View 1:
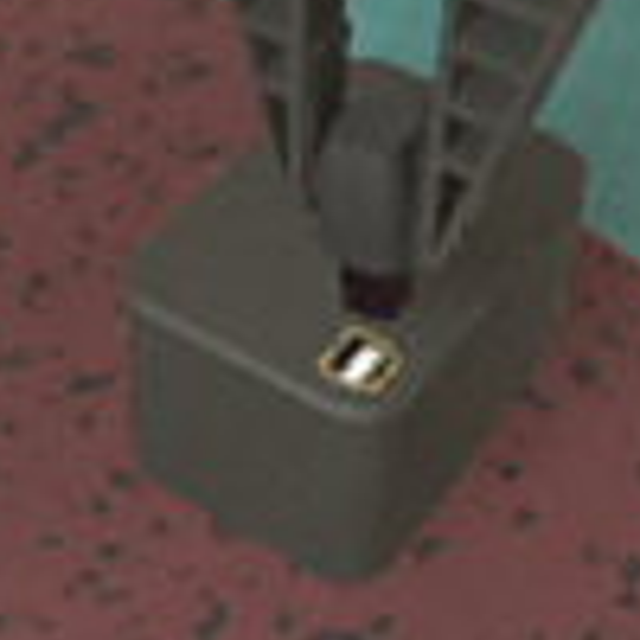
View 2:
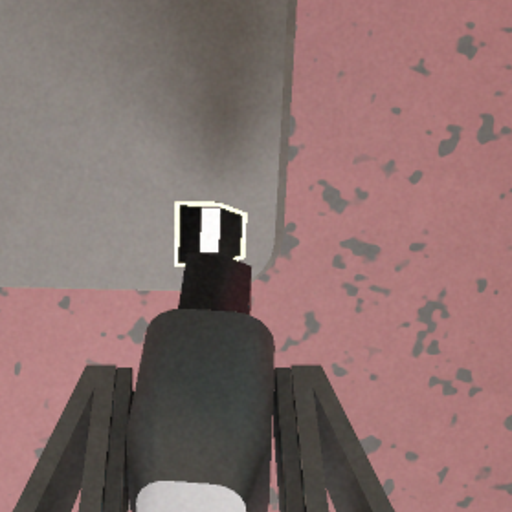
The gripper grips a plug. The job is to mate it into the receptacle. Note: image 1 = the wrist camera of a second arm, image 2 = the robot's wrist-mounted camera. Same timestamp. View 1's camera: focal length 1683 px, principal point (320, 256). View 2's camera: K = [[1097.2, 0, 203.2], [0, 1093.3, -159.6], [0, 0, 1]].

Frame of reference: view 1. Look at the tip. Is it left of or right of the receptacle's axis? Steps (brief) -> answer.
Tip at (380, 300), receptacle at (361, 361)
Gap along the axis ≈ 11.2 mm
Pushed straight in, it lands at (375, 354)
Its miss has a component of 12.7 px right
Scale that way ≈ 7.17 px/mm
Offset = 12.7 / 7.17 = 1.8 mm
Answer: Right

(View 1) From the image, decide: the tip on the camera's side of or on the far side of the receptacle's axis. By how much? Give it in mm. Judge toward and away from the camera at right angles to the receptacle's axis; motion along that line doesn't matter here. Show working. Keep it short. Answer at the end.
View 1: tip at (380, 300), receptacle at (361, 361)
View 2: tip at (219, 283), receptacle at (210, 234)
Let g be the gap along the axis, d the offset away from view 1's camera, and s the offset to the right in view 1
s ≈ 1.8 mm
In view 1 it looks 8.3 mm out along the axis: 0.65 g + 0.76 d = 8.3
In view 2 it looks 5.2 mm out along the axis: 0.61 g - 0.72 d - 0.35 s = 5.2
Solving: g = 11.2 mm, d = 1.4 mm
Answer: Far side, 1.4 mm

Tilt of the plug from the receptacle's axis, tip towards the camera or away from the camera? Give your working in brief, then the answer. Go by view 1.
If it were straight, the plug would be seen about 42° from end-on
It's seen about 45° from end-on
Its back end leans 45 - 42 = 3° away from the camera, so its tip points towards the camera
Answer: Towards
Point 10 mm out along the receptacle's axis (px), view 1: (366, 313)
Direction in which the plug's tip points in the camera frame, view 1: [0.04, 0.72, 0.69]
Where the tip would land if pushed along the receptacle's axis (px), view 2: (218, 220)
